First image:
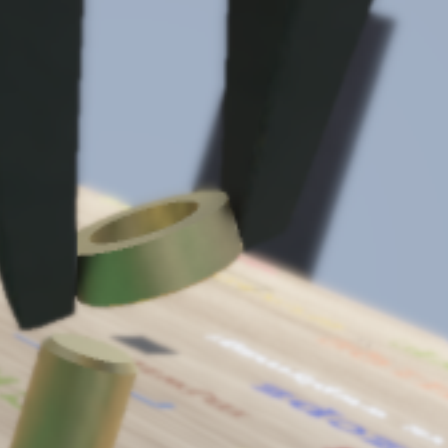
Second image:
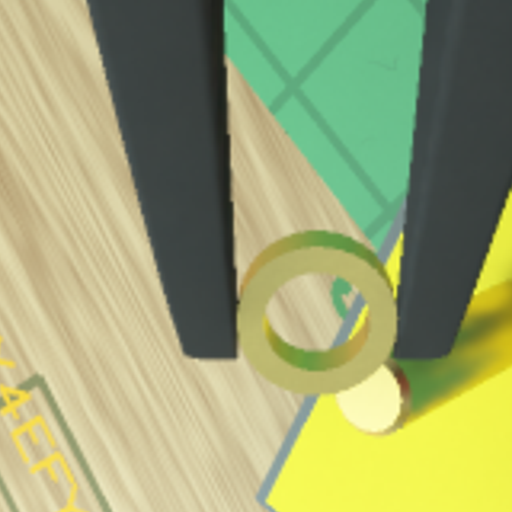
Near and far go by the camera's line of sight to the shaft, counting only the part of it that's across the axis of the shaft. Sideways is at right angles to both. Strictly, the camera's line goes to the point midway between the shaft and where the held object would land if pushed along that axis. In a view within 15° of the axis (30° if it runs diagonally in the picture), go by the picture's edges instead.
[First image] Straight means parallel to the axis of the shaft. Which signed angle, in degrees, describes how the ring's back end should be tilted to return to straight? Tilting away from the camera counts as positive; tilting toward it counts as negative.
+6.8°

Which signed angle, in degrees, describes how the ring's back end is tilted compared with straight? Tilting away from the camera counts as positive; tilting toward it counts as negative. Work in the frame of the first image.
-6.8°

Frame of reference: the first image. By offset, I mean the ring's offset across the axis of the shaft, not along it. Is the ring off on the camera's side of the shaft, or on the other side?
the camera's side

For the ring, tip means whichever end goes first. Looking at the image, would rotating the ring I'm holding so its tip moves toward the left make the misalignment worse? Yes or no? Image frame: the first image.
No

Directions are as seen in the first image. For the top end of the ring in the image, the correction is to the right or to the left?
right

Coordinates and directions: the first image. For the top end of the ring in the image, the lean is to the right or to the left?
left

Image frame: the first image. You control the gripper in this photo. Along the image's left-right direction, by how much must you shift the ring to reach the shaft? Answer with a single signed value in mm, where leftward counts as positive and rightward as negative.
+4.7 mm

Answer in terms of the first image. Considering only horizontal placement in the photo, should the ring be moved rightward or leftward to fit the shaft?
It should be moved leftward.

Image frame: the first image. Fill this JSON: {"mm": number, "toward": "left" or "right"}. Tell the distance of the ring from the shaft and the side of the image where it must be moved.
{"mm": 4.7, "toward": "left"}
